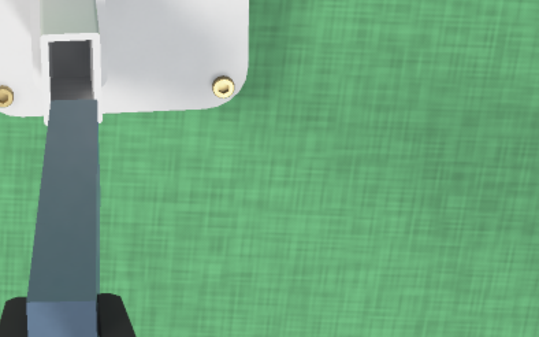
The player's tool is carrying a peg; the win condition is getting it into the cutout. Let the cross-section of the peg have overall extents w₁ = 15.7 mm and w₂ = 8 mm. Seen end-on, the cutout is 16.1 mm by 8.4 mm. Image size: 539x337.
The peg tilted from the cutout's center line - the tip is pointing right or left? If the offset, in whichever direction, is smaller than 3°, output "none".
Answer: none
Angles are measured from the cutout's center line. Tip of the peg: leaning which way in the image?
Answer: Right
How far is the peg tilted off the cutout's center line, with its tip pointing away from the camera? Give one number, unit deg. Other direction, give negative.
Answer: 9.7
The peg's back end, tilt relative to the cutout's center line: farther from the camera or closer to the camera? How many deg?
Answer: Closer, 9.7°
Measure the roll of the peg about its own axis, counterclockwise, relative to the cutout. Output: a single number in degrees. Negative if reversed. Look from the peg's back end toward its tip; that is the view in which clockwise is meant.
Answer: 0.0
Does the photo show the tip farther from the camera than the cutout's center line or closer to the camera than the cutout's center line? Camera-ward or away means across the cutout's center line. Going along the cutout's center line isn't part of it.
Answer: Closer
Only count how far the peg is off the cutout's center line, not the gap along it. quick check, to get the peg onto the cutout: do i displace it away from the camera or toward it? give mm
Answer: away from the camera, 1.5 mm
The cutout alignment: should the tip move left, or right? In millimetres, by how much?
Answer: Right, 0.1 mm
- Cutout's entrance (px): (71, 79)
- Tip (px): (75, 143)
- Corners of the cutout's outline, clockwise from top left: (48, 41), (92, 39), (94, 117), (51, 118)
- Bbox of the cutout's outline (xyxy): [48, 39, 94, 118]
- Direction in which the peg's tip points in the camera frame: [0.04, -0.26, 0.96]
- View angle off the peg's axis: 16.5°
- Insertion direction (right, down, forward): [0.00, -0.42, 0.91]
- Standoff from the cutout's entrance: 30.7 mm
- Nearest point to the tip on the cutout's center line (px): (76, 151)
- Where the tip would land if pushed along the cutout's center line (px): (70, 72)
